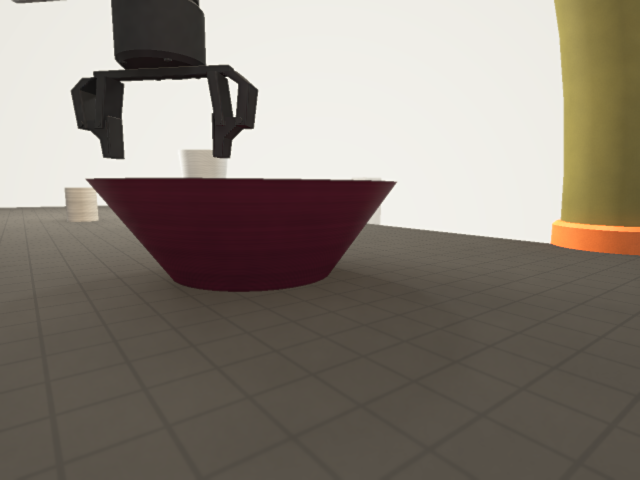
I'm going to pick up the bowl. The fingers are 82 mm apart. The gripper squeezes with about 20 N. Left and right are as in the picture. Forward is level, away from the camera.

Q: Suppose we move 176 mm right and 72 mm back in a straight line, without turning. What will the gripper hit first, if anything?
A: Nothing
